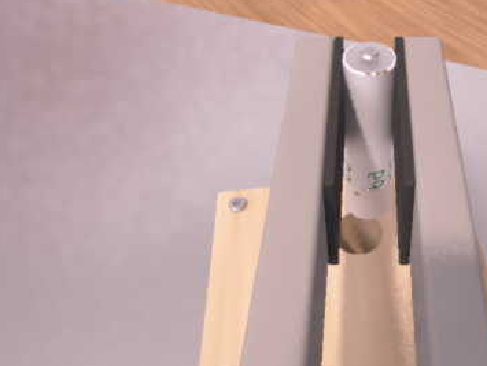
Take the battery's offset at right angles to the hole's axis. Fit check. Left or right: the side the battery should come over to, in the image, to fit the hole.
Left
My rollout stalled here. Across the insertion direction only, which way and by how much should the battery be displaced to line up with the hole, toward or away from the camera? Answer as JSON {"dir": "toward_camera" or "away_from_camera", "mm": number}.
{"dir": "toward_camera", "mm": 2}
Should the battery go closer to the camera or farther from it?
Closer
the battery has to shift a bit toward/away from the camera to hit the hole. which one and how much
toward, 2 mm
